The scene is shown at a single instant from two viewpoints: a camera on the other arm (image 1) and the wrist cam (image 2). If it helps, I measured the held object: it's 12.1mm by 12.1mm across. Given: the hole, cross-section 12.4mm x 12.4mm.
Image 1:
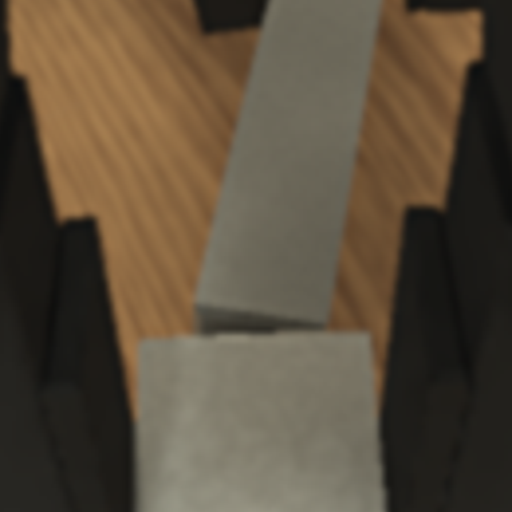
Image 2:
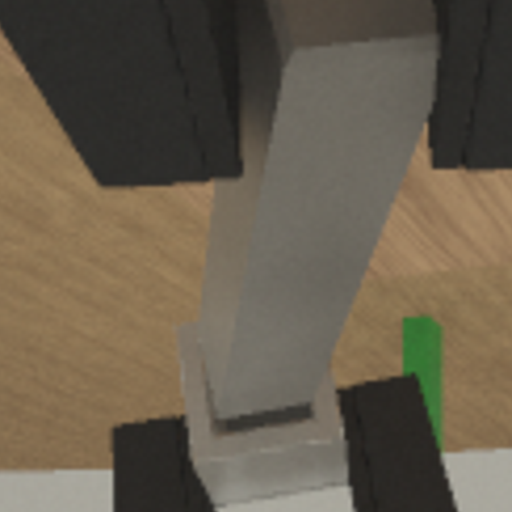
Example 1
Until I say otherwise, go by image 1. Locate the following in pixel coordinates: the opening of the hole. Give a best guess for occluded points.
(256, 391)
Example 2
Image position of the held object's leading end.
(255, 355)
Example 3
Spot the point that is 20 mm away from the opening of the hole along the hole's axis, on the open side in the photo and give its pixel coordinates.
(251, 227)
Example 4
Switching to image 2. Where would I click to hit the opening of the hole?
(257, 379)
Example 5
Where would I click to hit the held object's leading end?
(254, 367)
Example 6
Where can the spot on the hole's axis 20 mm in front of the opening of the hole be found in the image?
(239, 317)
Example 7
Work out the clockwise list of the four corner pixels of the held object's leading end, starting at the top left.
(204, 336), (285, 322), (304, 399), (222, 414)
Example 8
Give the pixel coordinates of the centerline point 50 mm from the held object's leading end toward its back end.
(305, 160)
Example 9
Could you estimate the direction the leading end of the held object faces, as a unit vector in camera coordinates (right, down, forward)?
[-0.14, 0.41, 0.90]
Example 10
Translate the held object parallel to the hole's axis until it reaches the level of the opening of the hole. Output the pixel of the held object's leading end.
(257, 379)
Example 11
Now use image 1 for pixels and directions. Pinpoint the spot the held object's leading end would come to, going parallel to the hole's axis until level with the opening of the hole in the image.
(256, 391)
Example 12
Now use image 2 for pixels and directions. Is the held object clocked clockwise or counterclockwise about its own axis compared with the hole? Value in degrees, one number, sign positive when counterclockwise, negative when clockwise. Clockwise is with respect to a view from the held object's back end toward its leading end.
4
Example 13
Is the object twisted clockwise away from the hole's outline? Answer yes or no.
No
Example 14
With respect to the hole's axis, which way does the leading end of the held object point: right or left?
Left
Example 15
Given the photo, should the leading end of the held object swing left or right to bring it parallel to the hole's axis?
Right
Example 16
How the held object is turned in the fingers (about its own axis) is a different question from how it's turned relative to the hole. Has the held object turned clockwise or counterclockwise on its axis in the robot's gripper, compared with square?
Counterclockwise
